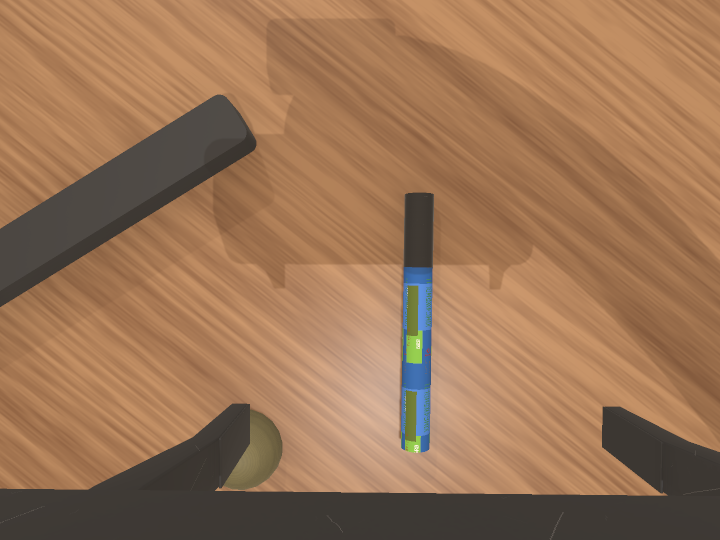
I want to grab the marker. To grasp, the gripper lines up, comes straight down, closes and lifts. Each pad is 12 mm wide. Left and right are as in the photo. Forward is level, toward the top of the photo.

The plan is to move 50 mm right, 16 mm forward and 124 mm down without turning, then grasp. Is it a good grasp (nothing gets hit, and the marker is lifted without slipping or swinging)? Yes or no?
Yes

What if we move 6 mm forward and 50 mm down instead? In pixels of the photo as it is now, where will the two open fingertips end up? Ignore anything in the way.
(280, 368) and (542, 370)

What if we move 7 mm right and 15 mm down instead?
(280, 409) and (601, 411)

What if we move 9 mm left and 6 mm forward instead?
(220, 403) and (571, 406)

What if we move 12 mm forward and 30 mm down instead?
(269, 362) and (562, 364)

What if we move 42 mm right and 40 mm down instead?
(382, 389) and (660, 391)

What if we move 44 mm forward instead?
(249, 279) and (603, 280)

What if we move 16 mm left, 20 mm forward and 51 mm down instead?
(240, 334) and (502, 336)

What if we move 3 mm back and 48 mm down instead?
(278, 390) and (543, 392)
